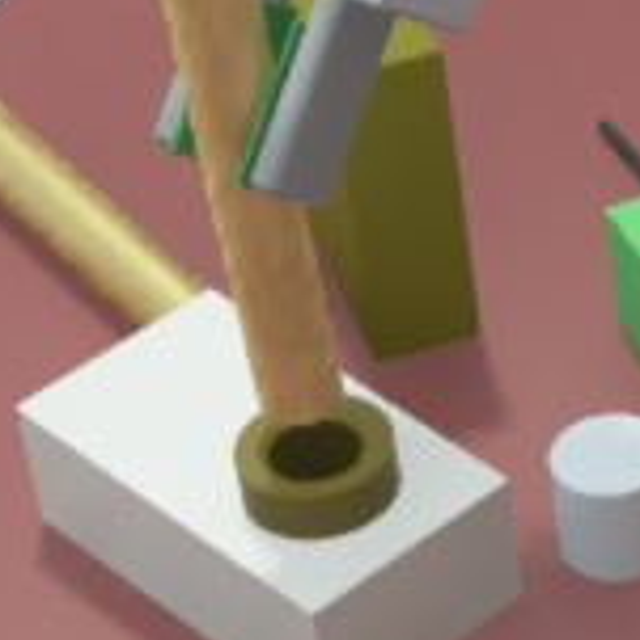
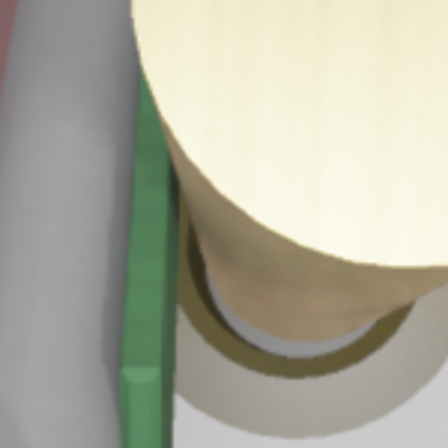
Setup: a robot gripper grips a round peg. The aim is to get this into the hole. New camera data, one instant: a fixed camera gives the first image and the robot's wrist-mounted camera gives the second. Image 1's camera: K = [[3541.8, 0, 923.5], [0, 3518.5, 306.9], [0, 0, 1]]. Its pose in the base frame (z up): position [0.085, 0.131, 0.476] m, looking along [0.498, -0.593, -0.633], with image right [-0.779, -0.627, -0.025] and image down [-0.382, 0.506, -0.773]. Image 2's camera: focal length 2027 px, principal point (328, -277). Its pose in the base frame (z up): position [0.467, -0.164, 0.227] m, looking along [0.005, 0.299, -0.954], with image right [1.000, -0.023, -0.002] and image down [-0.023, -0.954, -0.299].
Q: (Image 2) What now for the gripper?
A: Swing the round peg's upper end 2° left, pivoting on its bottom. Move the round peg 0.9 mm left. Then slide it straight in.
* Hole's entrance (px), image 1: (313, 444)
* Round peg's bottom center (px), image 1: (301, 397)
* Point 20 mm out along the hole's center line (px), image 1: (298, 356)
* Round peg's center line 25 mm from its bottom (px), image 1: (275, 284)
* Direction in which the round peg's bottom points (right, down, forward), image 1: [0.07, 0.78, 0.62]
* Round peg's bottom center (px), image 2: (308, 231)
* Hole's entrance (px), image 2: (297, 240)
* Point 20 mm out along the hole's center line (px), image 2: (291, 223)
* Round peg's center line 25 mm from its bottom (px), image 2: (320, 199)
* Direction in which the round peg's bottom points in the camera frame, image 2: [-0.04, 0.31, 0.95]
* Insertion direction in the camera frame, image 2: [0.00, 0.30, 0.95]
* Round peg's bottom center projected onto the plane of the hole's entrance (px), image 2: (309, 239)
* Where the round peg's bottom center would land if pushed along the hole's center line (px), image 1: (309, 442)
